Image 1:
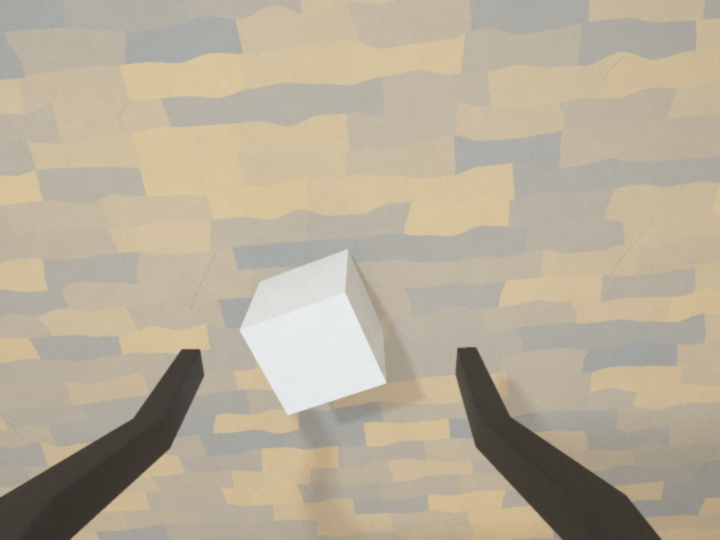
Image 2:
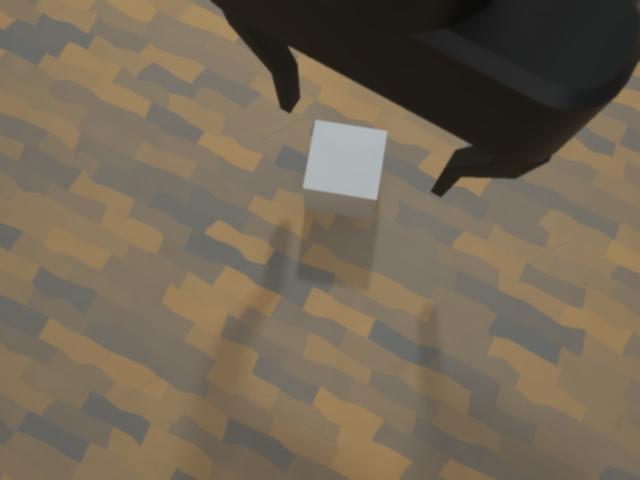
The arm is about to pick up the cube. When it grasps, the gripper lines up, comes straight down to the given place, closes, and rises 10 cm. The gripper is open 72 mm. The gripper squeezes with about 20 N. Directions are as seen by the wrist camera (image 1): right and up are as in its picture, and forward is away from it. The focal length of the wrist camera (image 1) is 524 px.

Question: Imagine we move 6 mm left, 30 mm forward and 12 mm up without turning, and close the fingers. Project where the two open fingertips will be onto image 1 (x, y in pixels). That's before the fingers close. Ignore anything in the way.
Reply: [211, 310] and [422, 309]

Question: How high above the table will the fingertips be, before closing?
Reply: 14 mm

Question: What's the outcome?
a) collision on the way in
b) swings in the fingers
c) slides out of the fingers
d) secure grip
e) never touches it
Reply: d
